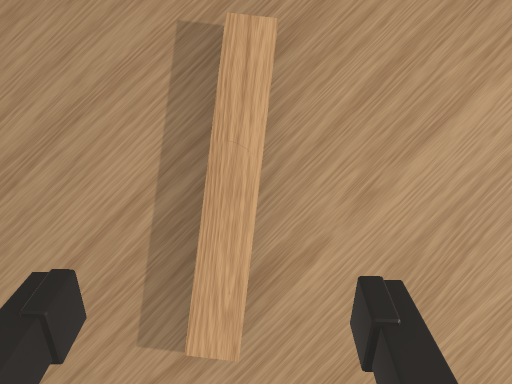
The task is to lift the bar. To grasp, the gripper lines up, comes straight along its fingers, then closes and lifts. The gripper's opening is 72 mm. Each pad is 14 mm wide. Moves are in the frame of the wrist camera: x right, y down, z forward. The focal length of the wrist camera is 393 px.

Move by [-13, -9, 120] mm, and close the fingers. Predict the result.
It's held firmly, and lifts cleanly.

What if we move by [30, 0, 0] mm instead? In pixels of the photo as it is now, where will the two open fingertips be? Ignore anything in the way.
[196, 294] and [467, 300]

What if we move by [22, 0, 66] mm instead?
[199, 254] and [365, 258]
